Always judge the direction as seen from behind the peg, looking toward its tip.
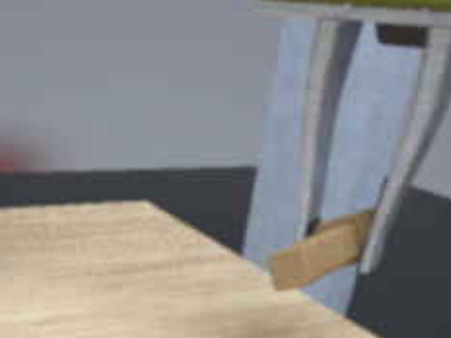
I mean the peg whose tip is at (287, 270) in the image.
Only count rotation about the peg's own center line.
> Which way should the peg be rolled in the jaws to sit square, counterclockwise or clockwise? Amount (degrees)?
Counterclockwise, 28°
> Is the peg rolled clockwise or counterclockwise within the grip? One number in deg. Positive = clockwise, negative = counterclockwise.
+28
